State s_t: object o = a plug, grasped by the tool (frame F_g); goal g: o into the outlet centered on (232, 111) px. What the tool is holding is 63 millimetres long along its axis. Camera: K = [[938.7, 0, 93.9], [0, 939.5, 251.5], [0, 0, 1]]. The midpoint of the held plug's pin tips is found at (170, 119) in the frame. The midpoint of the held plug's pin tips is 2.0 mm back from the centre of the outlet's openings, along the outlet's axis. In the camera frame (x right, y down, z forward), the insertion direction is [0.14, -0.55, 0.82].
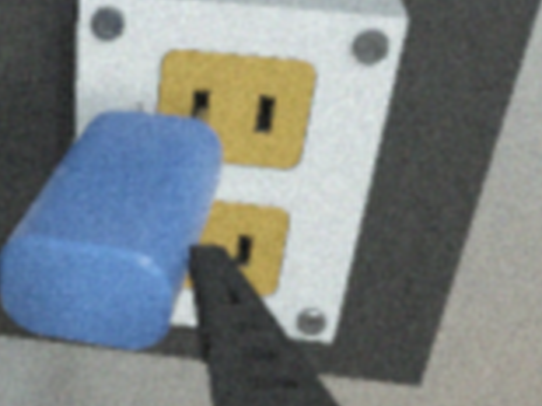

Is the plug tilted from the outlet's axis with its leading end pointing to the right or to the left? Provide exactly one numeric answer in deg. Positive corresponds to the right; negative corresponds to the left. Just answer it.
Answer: 8
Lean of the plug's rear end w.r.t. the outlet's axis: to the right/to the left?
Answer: Left
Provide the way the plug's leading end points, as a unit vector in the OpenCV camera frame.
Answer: [0.27, -0.52, 0.81]
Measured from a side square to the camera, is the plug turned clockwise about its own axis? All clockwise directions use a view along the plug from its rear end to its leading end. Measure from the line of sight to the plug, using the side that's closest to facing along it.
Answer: No
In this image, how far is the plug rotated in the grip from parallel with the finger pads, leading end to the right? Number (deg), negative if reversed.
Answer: 16
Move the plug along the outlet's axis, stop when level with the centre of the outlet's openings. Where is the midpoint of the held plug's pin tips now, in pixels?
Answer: (171, 114)
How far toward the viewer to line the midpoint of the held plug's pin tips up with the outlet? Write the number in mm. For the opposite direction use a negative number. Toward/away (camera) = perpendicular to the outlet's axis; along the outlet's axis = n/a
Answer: 1.9
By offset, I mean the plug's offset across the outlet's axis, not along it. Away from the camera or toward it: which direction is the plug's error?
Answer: Away from the camera.
